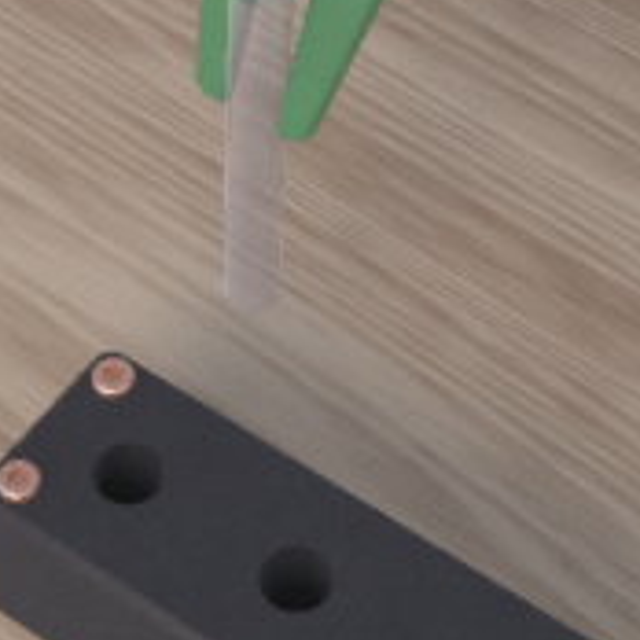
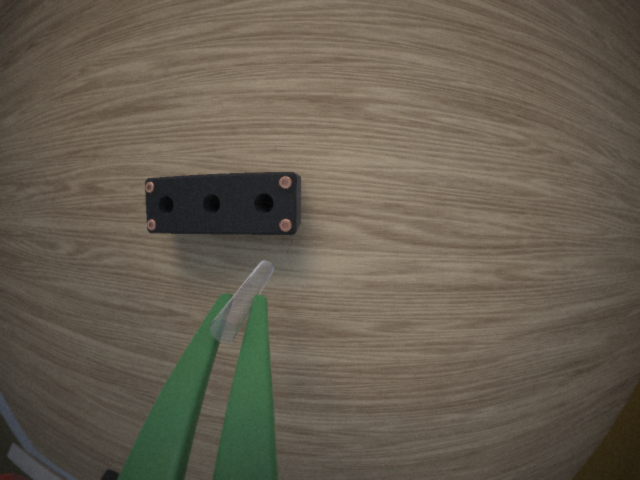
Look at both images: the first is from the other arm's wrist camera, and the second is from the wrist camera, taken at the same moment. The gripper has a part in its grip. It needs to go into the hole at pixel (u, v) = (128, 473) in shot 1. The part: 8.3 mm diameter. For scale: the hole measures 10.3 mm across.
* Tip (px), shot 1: (251, 293)
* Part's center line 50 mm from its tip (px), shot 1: (258, 67)
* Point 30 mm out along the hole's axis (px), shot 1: (122, 353)
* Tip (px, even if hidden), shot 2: (266, 267)
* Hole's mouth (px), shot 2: (263, 203)
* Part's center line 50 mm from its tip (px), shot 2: (237, 308)
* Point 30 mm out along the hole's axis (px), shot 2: (248, 208)
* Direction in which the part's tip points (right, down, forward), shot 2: [0.01, -0.17, 0.99]
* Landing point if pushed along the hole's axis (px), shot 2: (268, 264)
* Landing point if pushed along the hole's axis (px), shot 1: (250, 318)
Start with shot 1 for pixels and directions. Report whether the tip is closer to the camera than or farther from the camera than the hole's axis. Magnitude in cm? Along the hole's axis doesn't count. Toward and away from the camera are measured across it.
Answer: Farther, 2.7 cm
